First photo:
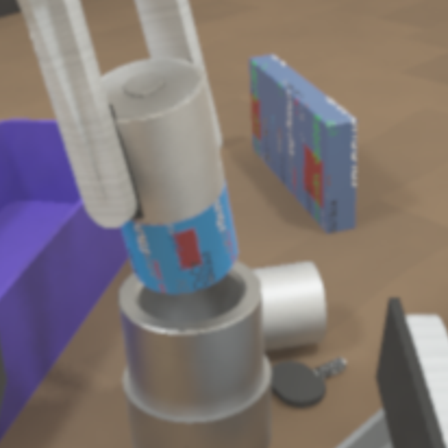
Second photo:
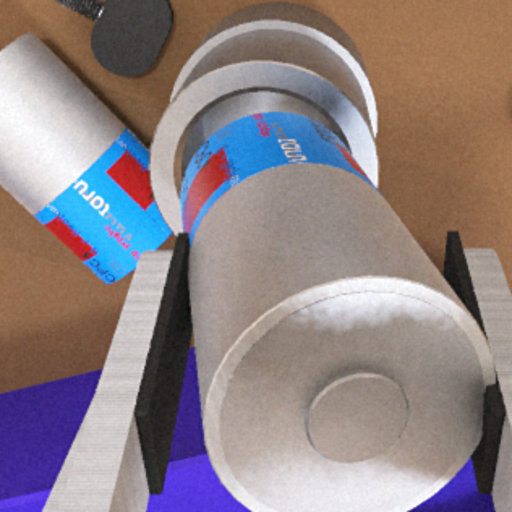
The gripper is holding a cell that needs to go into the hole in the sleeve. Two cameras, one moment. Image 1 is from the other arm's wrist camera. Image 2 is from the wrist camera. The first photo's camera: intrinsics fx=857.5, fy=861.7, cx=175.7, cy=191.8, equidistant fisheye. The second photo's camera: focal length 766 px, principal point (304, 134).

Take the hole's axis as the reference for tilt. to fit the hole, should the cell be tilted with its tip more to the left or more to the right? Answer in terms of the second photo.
right
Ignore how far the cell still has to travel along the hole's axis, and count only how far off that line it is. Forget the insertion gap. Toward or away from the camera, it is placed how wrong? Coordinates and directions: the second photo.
Too much toward the camera
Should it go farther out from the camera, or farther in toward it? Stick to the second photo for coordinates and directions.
Farther out from the camera, 1 mm.
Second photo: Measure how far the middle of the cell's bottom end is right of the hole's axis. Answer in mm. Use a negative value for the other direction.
2
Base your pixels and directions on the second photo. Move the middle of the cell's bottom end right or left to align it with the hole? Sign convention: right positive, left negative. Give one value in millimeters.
-2
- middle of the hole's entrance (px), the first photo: (189, 290)
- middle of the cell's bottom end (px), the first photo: (185, 257)
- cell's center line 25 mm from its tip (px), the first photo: (169, 193)
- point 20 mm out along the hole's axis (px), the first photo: (185, 235)
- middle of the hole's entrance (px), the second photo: (263, 174)
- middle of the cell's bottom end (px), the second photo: (271, 197)
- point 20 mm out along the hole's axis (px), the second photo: (256, 216)
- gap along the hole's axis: 13 mm
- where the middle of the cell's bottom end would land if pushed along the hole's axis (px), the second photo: (274, 171)
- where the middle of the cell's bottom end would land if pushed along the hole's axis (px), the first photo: (188, 294)
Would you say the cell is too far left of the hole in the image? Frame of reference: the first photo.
Yes
